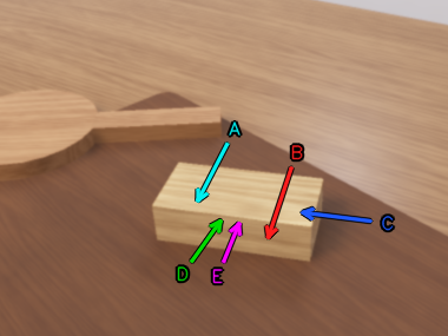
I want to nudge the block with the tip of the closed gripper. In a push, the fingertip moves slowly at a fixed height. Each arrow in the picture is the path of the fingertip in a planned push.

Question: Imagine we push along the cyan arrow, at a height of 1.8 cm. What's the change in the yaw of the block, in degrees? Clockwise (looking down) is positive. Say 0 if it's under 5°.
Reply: -31
